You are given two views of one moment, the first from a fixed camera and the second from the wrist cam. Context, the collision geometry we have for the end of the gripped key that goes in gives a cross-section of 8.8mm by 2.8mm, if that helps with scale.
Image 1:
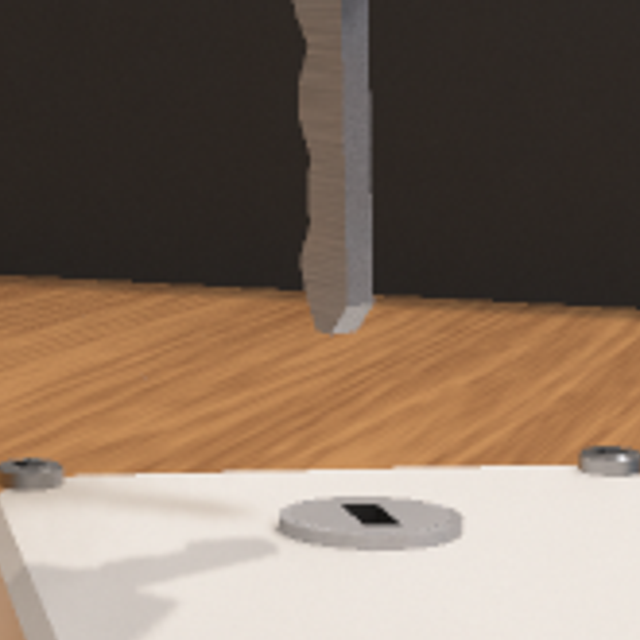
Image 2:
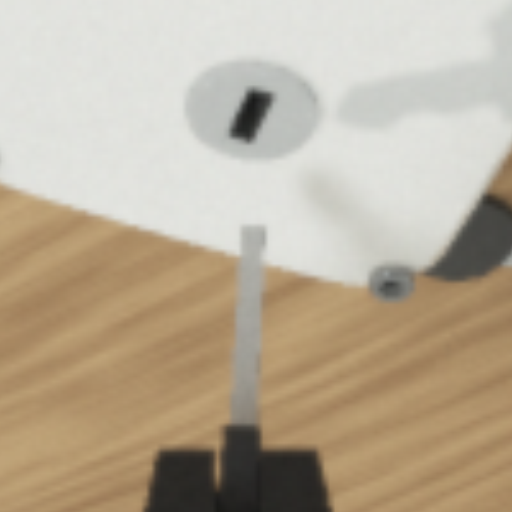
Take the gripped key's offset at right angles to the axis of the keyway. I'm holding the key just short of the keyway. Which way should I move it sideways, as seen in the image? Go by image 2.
Left.
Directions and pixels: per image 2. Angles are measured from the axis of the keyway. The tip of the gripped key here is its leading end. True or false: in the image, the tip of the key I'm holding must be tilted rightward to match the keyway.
True
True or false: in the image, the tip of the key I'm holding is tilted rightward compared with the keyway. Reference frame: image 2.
False
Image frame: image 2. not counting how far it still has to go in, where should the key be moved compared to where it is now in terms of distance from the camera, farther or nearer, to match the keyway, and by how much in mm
nearer, 3 mm
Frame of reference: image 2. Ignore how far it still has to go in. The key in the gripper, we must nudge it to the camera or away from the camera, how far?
To the camera, 3 mm.
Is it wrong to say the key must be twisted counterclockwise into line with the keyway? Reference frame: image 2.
Yes
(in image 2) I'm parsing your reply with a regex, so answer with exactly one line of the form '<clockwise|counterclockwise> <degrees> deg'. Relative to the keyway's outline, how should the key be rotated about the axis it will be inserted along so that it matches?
clockwise 18.0 deg
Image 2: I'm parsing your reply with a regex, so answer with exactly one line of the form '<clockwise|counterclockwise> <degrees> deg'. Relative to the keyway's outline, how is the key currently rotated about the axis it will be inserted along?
counterclockwise 18.0 deg
